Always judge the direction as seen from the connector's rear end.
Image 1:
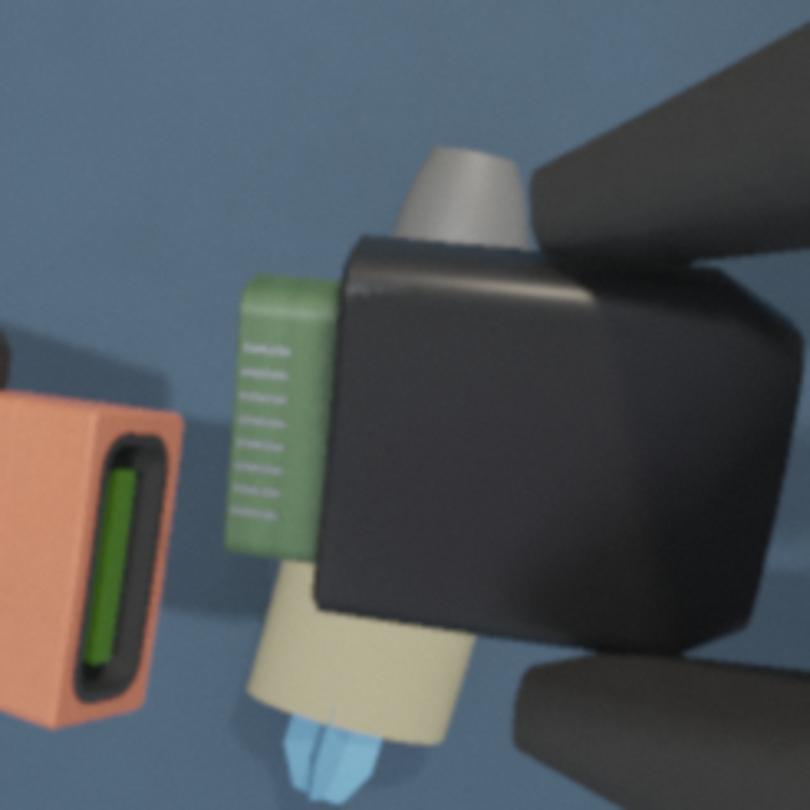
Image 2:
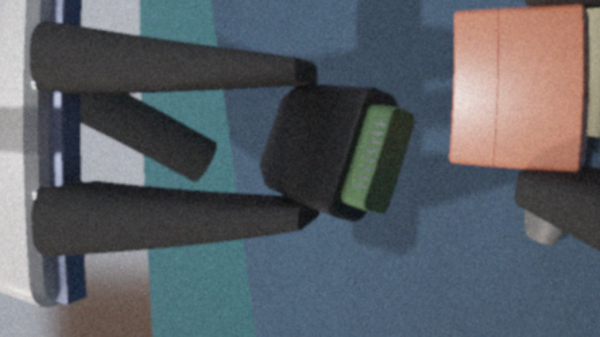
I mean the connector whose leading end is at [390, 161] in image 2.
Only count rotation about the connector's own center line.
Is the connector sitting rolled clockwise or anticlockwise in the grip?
Anticlockwise
